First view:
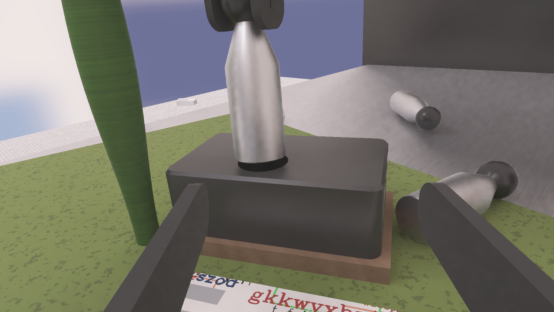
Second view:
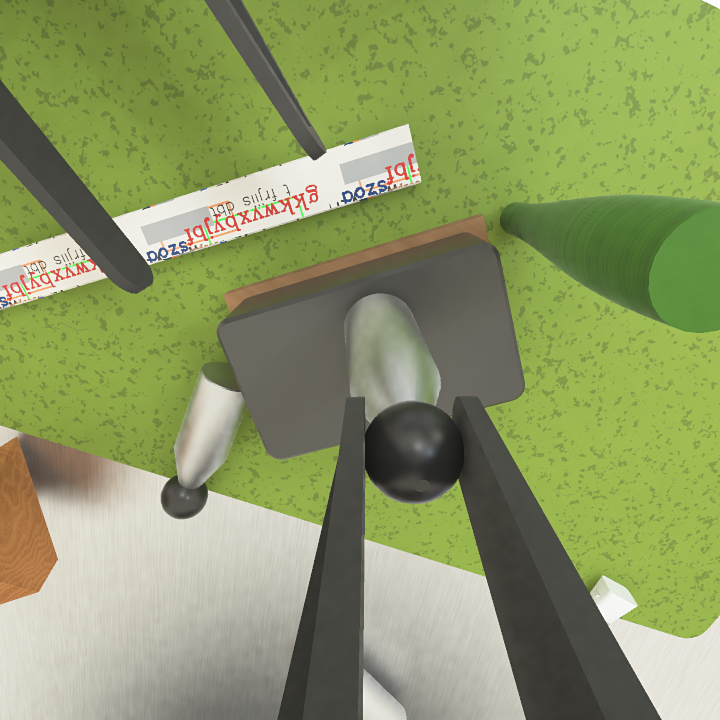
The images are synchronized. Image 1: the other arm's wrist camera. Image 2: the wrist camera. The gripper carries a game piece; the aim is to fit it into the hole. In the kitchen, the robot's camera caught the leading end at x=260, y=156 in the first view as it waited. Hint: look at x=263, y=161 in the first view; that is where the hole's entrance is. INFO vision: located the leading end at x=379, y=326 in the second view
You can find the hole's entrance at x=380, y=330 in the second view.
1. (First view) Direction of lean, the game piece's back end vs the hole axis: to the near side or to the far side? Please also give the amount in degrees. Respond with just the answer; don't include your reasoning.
8° to the far side

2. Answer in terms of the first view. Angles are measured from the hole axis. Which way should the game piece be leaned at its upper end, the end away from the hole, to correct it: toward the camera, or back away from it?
Toward the camera

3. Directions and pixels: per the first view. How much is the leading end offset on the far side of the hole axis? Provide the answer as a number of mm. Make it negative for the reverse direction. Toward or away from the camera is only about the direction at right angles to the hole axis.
-2

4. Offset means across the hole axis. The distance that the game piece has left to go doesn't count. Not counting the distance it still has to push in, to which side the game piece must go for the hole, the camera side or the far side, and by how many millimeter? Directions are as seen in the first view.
To the far side, 2 mm.

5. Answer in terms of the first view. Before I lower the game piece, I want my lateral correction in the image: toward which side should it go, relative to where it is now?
The right.

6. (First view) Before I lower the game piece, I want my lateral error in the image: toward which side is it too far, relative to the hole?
The left.

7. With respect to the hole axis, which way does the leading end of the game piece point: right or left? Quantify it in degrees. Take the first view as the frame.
0°
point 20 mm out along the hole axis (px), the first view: x=259, y=120
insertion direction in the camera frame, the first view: [0.07, 0.93, 0.37]
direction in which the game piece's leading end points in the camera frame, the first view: [0.08, 0.97, 0.24]
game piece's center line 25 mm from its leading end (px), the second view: x=387, y=359
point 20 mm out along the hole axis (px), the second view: x=382, y=349
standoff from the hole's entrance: 3 mm
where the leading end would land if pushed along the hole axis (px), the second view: x=378, y=323
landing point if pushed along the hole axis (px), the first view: x=261, y=163
